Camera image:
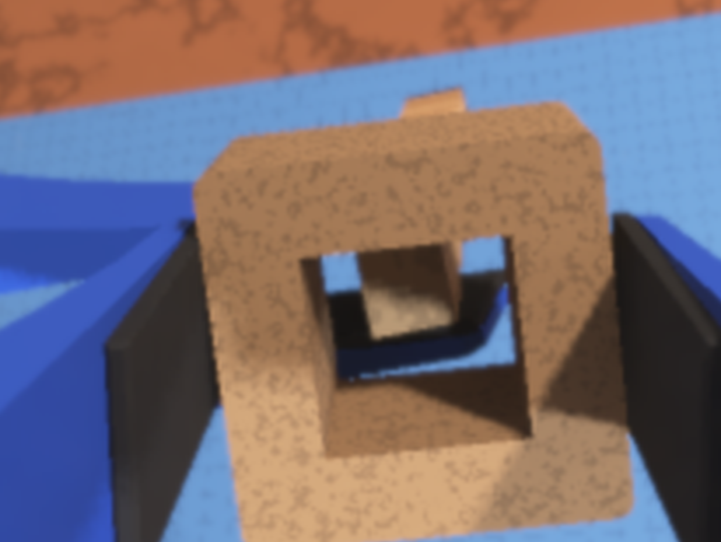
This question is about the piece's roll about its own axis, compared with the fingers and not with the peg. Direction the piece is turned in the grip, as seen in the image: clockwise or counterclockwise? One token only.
counterclockwise

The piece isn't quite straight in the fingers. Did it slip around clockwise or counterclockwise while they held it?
It slipped around counterclockwise, 6 degrees.

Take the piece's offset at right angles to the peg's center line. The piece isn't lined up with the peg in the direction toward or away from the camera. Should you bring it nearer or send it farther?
Farther

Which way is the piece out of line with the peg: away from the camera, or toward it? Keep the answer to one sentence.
It is out of line toward the camera.

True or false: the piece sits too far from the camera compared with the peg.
False

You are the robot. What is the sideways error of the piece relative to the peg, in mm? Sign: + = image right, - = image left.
+0.9 mm

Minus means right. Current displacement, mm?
-0.9 mm

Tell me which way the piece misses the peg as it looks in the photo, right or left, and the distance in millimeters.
Right, 0.9 millimeters

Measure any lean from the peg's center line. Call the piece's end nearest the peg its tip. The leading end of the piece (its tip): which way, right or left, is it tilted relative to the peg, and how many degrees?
Left, 3°

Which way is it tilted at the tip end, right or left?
left

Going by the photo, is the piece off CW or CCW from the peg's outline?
It's off 6° CW.

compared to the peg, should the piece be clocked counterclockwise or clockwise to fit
counterclockwise
